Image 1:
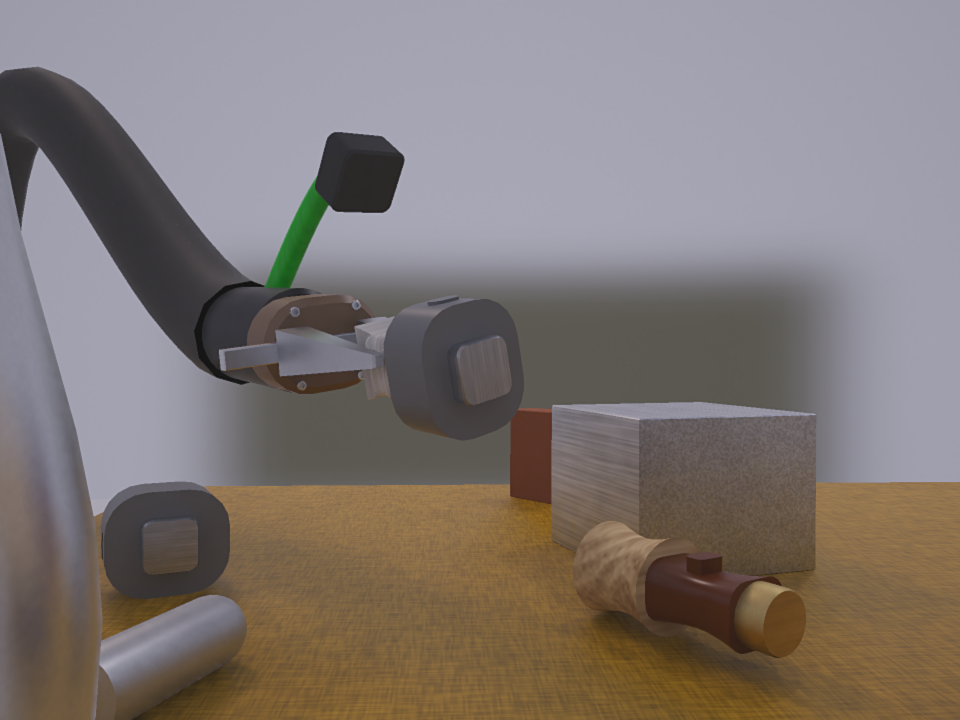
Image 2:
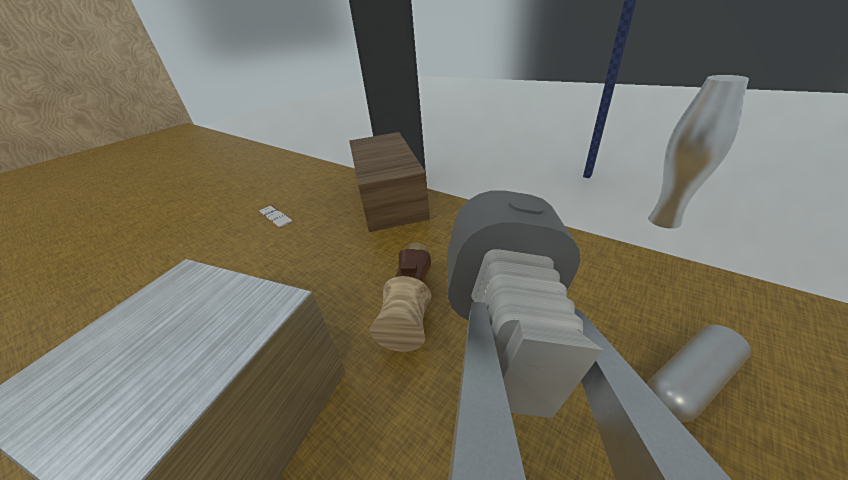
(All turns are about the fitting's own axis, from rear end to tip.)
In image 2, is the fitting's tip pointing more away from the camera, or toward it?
away

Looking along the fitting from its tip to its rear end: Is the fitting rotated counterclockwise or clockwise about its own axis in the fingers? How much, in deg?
6° counterclockwise

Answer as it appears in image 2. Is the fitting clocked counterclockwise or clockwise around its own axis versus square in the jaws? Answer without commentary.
clockwise
